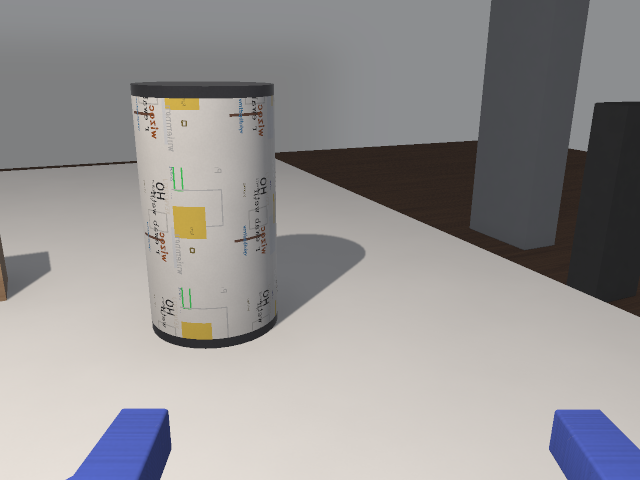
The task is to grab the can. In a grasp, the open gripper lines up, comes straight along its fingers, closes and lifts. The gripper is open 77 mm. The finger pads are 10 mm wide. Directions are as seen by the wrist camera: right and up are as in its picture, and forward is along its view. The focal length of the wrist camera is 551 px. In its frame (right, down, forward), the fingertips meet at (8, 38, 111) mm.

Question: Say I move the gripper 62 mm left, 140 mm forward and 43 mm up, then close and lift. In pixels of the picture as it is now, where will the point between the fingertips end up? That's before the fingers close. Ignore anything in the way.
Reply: (202, 229)

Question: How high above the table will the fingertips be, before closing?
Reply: 59 mm

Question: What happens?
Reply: It slips out as the fingers close.

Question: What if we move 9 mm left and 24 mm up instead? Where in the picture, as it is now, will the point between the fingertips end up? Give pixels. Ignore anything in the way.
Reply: (314, 313)

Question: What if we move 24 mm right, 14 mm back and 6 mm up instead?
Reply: (500, 424)
